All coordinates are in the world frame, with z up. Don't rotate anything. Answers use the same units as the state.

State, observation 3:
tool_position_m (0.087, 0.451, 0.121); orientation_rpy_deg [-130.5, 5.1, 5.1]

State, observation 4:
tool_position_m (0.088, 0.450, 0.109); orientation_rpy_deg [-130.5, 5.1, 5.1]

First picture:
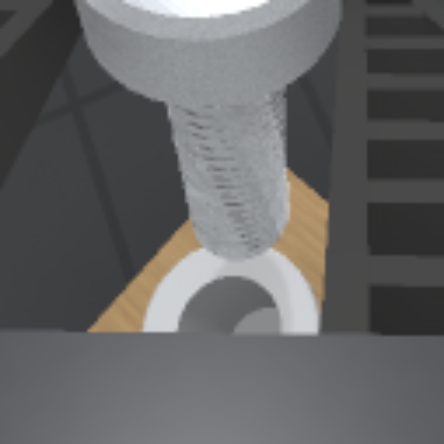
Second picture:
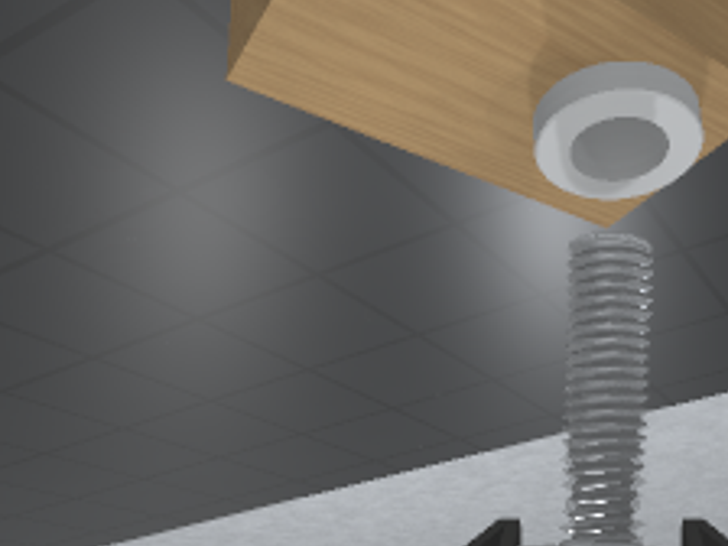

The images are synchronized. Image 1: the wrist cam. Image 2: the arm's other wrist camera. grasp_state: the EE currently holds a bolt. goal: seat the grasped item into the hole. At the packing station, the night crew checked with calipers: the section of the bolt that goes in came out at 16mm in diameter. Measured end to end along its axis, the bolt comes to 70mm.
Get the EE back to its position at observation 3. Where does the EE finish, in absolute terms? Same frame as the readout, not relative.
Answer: (0.087, 0.451, 0.121)
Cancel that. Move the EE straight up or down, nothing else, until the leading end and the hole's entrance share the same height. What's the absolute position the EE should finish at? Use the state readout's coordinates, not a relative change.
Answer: (0.088, 0.450, 0.101)
